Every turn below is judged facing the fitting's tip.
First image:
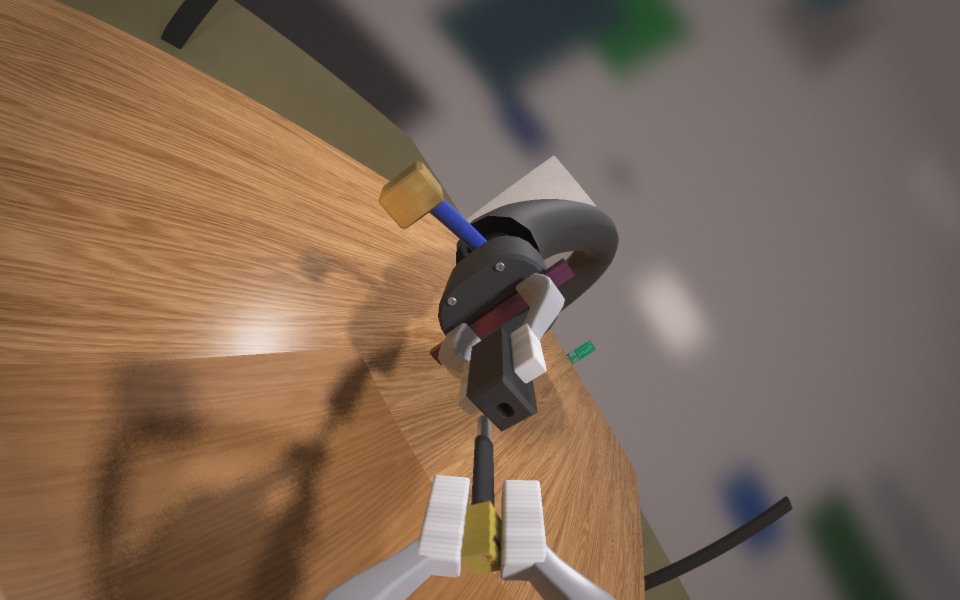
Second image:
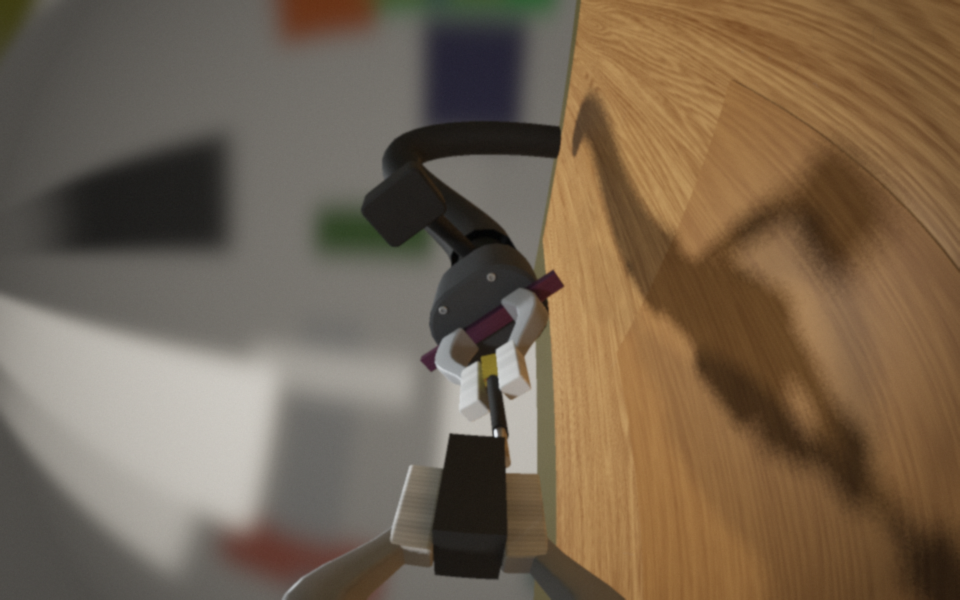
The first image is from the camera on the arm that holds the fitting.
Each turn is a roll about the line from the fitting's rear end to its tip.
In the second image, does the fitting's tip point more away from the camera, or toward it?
Toward
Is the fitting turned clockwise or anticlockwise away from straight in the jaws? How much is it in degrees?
Clockwise, 23.2°
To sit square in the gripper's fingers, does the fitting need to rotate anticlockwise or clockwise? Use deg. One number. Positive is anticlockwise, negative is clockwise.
+23.2
